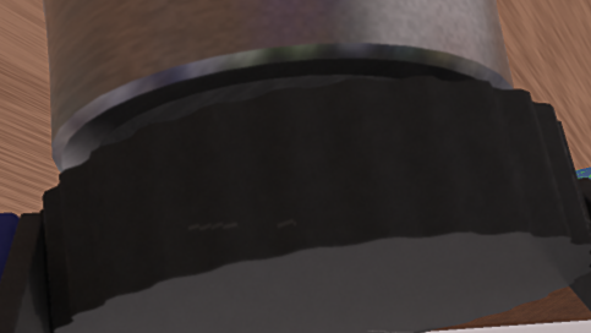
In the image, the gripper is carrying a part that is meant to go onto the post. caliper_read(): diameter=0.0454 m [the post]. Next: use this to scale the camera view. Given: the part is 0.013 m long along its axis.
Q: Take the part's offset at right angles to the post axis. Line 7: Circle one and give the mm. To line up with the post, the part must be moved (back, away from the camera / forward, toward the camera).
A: Forward, toward the camera, 0.8 mm

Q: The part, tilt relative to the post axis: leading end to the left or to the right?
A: Left

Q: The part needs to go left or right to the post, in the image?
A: Left

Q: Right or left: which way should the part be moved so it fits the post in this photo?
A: left
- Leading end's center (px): (295, 187)
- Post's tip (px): (280, 152)
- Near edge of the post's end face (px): (268, 63)
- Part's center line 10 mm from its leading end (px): (313, 286)
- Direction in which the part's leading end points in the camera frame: [-0.12, -0.92, 0.37]
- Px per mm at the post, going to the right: 10.1
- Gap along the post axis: 0.0035 m
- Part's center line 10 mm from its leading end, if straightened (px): (307, 287)
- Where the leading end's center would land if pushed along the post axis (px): (291, 154)
